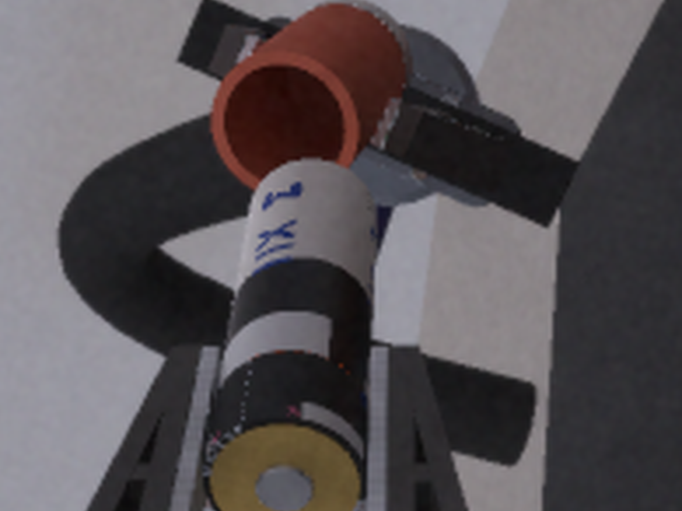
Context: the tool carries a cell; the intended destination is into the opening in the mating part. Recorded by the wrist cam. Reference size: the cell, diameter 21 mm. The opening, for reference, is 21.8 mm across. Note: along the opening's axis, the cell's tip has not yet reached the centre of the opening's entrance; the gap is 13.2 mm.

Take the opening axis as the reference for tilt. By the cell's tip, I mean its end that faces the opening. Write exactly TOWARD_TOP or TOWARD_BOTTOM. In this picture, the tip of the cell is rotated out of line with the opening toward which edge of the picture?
TOWARD_TOP
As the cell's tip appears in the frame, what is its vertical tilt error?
Tip tilted up
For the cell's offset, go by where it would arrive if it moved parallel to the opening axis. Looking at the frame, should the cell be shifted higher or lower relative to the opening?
Higher
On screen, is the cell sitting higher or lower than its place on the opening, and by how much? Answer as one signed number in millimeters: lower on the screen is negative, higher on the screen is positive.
-10.9 mm
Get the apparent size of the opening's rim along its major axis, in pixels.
127 px
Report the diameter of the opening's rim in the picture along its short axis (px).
116 px
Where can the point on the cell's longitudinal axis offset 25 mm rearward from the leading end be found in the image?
(305, 294)
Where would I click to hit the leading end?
(313, 214)
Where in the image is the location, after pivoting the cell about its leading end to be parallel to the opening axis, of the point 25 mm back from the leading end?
(271, 268)
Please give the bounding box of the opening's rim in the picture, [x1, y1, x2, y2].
[223, 64, 345, 187]
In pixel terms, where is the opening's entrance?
(284, 126)
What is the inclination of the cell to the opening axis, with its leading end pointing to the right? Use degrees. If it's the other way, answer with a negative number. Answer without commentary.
-12
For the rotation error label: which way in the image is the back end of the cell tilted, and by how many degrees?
Right, 12°
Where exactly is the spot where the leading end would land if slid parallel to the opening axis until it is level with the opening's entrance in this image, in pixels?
(332, 190)
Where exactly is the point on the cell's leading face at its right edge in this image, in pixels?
(376, 213)
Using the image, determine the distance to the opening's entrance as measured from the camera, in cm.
25.3 cm
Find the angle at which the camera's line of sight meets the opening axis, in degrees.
23 deg
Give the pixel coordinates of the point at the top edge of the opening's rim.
(282, 64)
